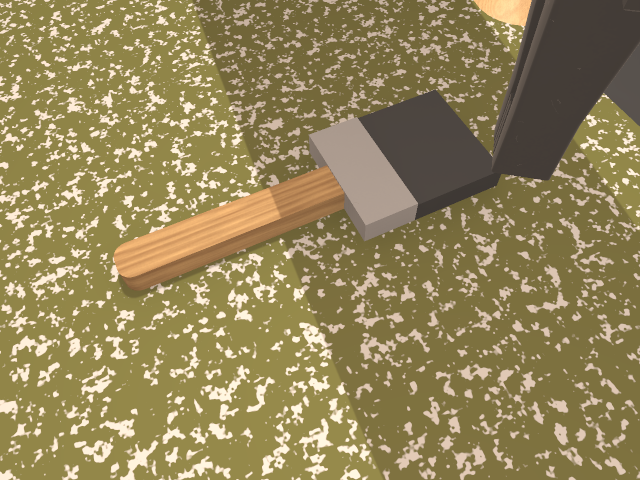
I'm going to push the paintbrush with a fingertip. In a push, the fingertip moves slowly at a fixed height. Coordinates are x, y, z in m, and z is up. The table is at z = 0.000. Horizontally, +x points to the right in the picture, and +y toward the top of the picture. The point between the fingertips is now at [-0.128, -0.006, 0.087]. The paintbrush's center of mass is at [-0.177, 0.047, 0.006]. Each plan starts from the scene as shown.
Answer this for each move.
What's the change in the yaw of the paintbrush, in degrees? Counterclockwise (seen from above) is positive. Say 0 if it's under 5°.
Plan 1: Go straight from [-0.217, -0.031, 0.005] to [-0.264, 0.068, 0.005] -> -38
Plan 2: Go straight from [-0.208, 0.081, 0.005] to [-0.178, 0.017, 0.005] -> 23
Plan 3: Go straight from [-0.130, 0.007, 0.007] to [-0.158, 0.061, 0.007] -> 22
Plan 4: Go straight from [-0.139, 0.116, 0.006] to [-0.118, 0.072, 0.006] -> -21
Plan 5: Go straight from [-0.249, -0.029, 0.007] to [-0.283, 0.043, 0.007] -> -26
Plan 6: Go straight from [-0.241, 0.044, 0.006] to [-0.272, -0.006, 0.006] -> 11
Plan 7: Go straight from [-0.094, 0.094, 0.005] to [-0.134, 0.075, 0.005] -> 0
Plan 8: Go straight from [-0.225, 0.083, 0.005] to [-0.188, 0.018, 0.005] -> 30
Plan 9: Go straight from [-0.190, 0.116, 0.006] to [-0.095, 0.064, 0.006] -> -27
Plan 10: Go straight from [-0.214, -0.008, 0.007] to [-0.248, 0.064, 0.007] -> -36
